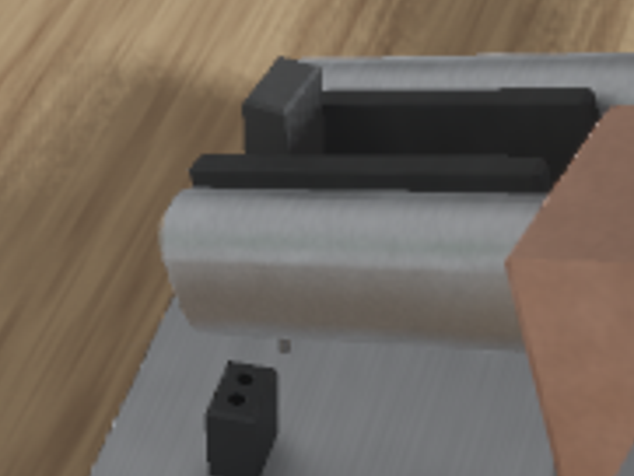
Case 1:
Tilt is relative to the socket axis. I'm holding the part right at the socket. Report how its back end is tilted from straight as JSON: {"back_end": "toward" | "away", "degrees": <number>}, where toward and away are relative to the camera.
{"back_end": "toward", "degrees": 2}

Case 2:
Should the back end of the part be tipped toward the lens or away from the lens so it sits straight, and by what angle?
Away from the lens, 2°

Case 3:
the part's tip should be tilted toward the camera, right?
yes

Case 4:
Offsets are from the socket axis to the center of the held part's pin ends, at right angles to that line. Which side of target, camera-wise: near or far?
Near.

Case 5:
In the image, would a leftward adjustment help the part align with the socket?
Yes

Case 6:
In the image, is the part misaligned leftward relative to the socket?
No
